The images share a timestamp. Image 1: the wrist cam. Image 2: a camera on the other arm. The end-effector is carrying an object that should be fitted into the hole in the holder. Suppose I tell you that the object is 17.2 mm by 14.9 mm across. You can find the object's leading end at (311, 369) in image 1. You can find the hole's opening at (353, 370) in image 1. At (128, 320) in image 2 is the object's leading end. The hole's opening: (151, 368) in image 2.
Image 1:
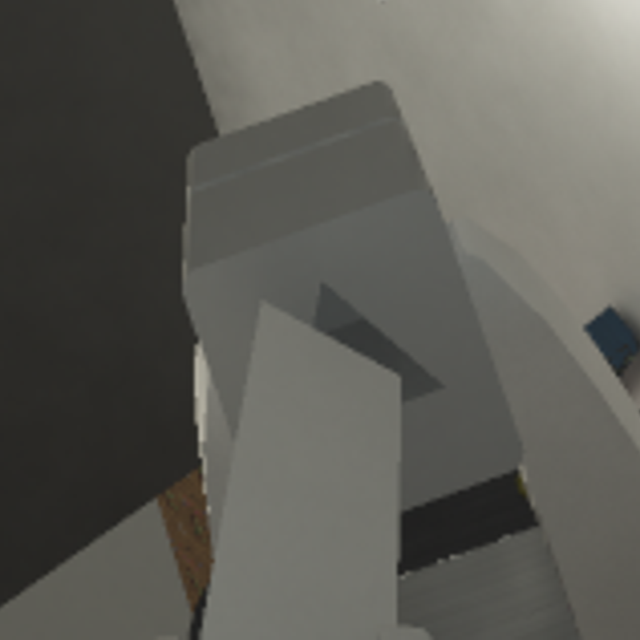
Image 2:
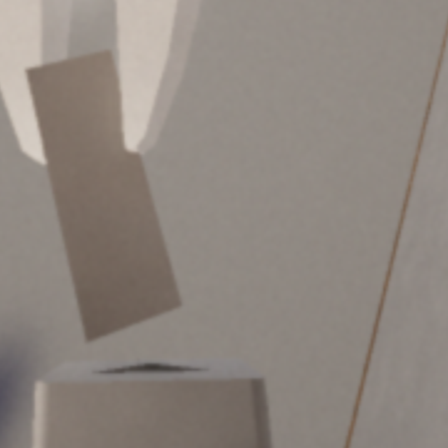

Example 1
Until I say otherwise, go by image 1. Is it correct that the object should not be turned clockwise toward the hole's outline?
No
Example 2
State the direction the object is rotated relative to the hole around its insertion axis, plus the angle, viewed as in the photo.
counterclockwise, 15°
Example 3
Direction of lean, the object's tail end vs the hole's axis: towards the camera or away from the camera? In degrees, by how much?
away, 11°
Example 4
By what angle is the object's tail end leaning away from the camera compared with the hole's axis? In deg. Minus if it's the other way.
+11
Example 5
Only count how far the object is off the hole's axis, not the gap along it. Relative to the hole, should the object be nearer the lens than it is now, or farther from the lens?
Farther
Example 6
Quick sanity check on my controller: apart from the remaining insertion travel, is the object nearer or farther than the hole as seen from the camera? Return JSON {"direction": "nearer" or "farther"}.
{"direction": "nearer"}
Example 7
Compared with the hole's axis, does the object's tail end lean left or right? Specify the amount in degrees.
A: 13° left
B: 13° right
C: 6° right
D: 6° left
A
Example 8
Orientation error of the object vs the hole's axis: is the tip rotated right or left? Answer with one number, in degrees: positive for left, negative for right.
-13
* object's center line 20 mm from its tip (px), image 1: (289, 558)
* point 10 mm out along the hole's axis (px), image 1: (365, 434)
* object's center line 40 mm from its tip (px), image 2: (72, 94)
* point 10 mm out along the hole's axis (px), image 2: (148, 296)
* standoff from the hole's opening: 6 mm
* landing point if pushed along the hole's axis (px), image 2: (129, 365)
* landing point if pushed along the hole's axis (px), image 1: (306, 331)
